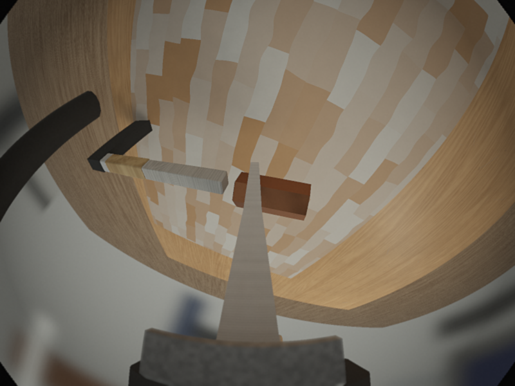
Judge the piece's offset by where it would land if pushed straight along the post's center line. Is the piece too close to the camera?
No.
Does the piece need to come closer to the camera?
Yes.
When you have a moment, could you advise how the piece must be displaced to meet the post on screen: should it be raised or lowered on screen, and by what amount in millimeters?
Raised, 2.1 mm
